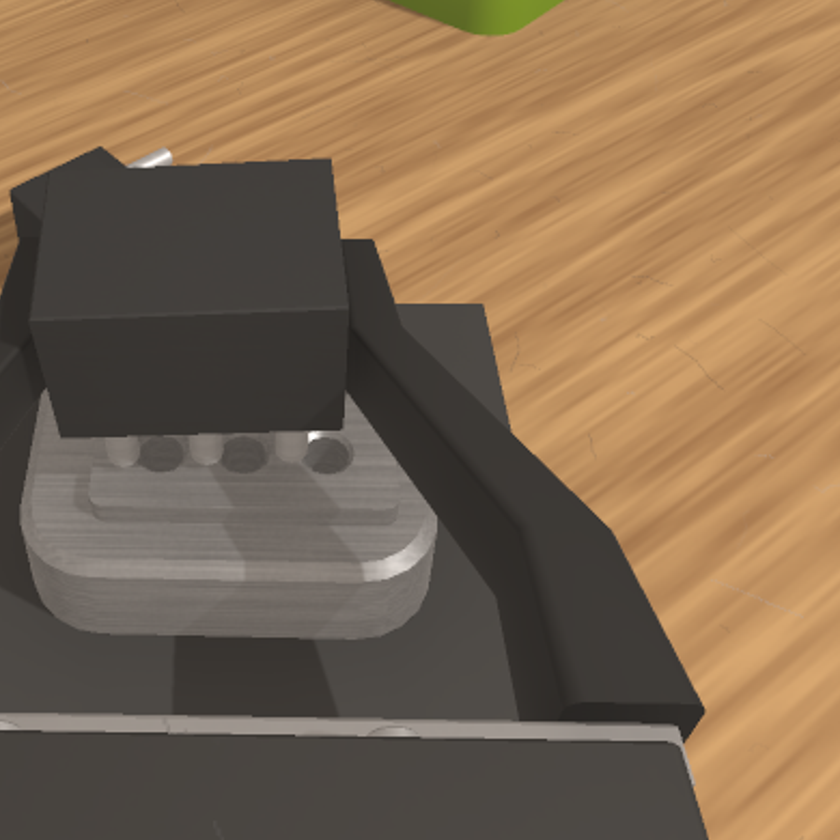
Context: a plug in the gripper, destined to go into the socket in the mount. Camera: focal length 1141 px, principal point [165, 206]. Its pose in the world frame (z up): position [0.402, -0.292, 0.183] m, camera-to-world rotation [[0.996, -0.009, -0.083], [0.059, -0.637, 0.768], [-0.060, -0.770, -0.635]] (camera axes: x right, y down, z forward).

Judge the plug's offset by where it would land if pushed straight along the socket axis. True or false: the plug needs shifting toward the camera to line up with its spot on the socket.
False
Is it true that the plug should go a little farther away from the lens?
Yes
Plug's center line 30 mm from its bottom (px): [192, 283]
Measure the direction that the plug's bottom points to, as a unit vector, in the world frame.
[0.02, 0.11, -0.99]
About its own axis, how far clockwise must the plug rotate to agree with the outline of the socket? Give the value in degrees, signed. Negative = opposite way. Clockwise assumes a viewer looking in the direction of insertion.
+1.8
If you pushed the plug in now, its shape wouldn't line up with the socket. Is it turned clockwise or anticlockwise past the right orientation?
It's turned anticlockwise past it.
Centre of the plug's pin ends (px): [206, 415]
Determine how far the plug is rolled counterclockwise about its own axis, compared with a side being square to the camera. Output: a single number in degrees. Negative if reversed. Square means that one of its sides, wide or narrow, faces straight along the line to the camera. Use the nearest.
-4.8
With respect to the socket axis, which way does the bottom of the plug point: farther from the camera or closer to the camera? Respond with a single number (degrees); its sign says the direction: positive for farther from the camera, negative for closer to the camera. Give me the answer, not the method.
+6.3
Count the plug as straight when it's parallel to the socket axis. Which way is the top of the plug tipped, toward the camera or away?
toward
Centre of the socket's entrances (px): [243, 419]
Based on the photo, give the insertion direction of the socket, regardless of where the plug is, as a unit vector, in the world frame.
[0.00, 0.00, -1.00]
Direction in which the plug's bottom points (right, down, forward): [0.09, 0.69, 0.71]
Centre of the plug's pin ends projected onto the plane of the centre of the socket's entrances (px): [207, 428]
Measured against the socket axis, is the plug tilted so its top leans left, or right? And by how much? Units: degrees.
Left, 1.4 degrees
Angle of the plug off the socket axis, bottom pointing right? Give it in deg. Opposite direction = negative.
+1.4
